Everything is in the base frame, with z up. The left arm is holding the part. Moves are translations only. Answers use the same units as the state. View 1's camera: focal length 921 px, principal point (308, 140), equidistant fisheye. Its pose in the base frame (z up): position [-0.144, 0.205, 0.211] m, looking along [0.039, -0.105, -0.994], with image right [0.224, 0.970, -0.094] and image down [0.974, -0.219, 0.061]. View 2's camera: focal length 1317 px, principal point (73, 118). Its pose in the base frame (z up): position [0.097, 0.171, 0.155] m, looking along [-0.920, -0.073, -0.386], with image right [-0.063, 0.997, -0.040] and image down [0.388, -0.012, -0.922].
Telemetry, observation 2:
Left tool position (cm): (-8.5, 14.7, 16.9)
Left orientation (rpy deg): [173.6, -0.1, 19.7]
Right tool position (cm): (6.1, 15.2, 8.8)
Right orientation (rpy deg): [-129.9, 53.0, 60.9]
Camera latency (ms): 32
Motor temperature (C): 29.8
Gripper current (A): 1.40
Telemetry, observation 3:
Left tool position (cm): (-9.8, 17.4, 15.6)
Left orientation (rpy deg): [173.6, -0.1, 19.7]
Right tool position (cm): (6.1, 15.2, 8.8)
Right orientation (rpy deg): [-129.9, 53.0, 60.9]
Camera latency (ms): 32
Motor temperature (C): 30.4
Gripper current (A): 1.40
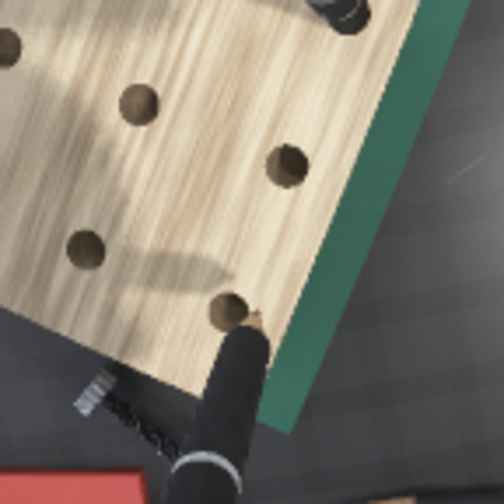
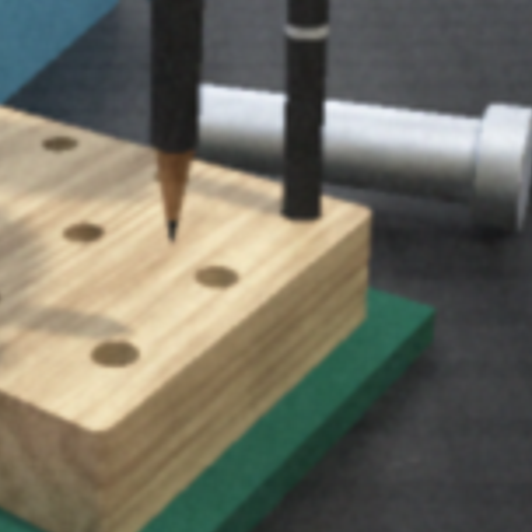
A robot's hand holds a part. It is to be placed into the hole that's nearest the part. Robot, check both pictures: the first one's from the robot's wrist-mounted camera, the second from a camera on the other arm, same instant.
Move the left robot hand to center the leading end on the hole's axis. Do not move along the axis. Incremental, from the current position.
(0.4, -1.0, 0.0)
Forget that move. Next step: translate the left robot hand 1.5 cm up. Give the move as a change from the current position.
(0.0, 0.0, 1.5)
